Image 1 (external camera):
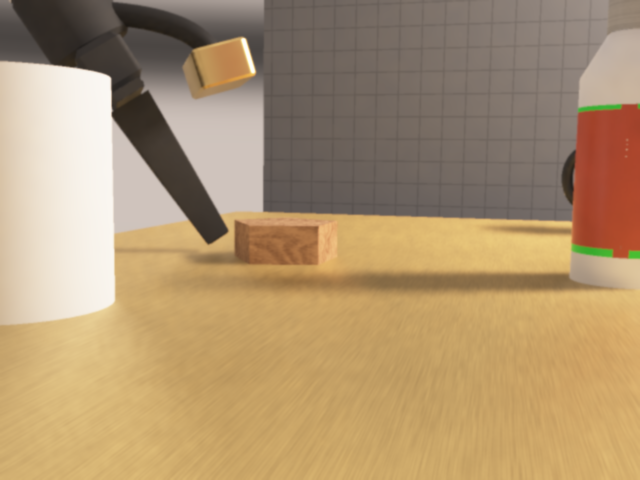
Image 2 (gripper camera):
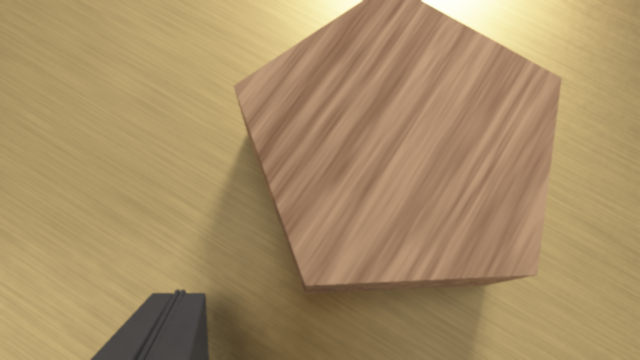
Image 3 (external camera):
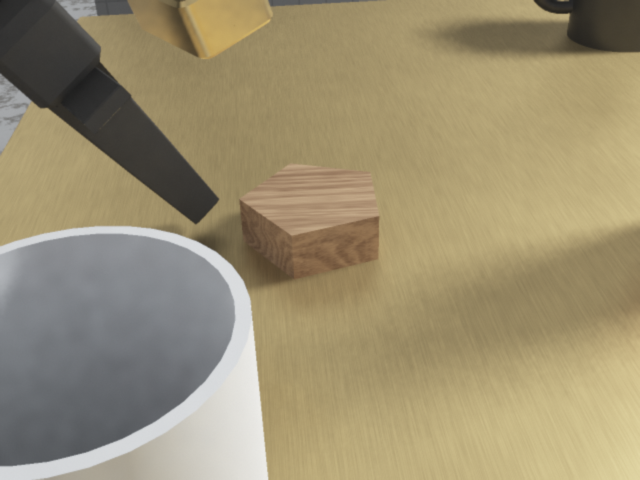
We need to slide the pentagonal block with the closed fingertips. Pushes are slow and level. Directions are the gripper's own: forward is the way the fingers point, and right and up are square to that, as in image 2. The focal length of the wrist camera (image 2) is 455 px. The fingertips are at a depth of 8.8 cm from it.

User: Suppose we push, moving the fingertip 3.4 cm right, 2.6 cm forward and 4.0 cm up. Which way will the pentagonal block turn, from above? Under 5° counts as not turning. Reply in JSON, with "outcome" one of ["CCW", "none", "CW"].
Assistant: {"outcome": "CW"}
